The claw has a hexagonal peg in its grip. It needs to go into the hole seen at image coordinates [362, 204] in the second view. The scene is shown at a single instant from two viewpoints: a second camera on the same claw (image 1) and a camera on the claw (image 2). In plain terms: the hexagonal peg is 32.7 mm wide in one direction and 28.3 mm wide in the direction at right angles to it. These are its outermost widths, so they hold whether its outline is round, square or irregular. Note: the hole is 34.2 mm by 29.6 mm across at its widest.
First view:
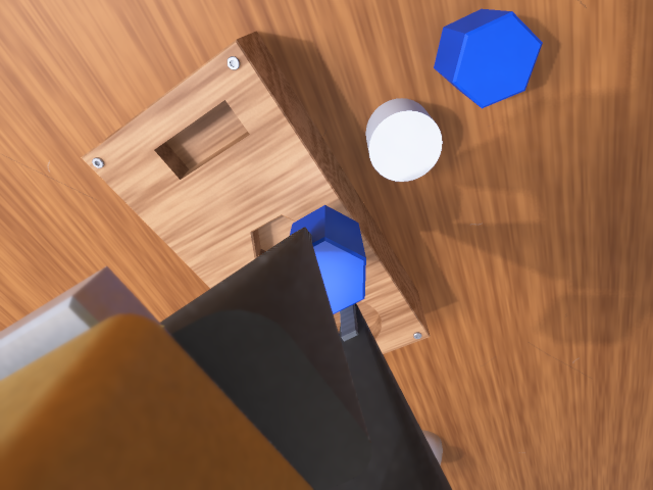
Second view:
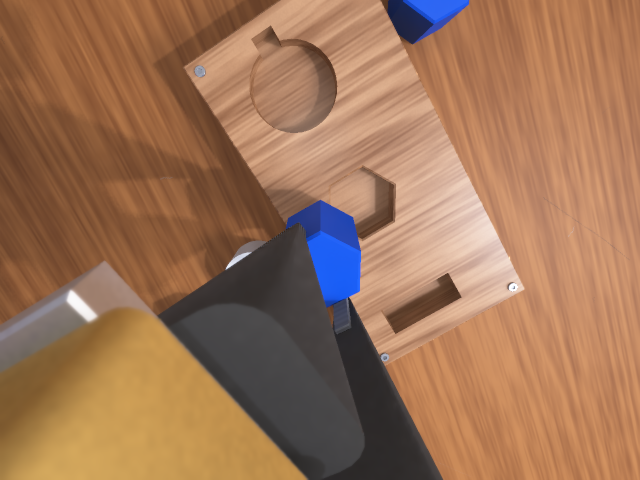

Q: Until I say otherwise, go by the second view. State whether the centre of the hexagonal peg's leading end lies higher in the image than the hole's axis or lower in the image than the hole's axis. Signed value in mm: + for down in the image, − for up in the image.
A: +11.6
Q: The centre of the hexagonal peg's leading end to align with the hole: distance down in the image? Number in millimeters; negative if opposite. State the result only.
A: -11.6
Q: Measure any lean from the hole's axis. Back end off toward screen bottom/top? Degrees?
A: Toward screen bottom, 9°
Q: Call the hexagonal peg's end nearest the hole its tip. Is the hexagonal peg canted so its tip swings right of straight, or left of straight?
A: Right
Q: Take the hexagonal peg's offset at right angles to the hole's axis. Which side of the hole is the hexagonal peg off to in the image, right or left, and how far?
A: Left, 19.8 mm
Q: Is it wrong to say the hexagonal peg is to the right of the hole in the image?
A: Yes
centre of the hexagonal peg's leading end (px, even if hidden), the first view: x=325, y=239
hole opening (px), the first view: x=285, y=247
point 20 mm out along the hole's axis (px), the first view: x=279, y=273
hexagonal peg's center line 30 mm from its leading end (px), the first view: x=325, y=272
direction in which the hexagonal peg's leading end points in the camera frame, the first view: [0.00, -0.41, 0.91]
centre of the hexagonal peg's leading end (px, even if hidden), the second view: x=320, y=234
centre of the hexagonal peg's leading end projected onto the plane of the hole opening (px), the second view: x=320, y=228
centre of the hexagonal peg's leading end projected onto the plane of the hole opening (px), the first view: x=326, y=227
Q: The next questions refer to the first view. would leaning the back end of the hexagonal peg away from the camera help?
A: yes
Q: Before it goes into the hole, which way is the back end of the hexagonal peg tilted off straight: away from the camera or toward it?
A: The back end is tilted 9° toward the camera.
